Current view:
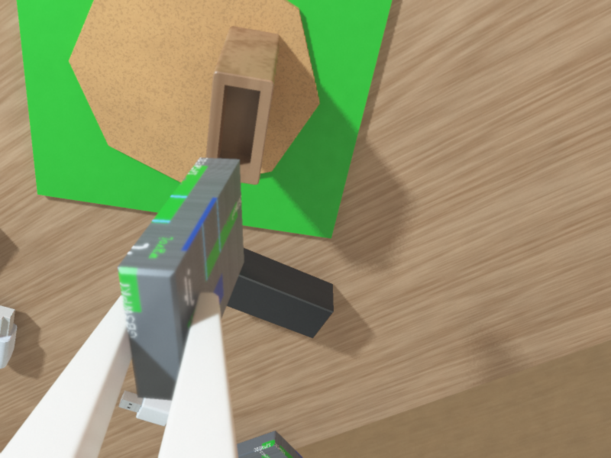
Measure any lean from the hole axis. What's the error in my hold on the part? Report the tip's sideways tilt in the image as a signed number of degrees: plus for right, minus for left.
8°

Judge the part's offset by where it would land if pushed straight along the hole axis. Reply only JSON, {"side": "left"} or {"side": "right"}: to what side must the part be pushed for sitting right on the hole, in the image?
{"side": "left"}

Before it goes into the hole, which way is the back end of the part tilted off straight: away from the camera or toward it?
The back end is tilted 8° toward the camera.

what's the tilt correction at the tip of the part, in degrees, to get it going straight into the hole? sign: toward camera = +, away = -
+8°

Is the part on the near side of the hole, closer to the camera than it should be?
No

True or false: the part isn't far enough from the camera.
False

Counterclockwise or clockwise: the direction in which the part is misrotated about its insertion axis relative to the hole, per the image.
counterclockwise

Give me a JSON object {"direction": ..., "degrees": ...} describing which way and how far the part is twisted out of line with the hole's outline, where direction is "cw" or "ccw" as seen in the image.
{"direction": "ccw", "degrees": 10}

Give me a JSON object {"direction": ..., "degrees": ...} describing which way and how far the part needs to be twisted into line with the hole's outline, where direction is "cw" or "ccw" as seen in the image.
{"direction": "cw", "degrees": 10}
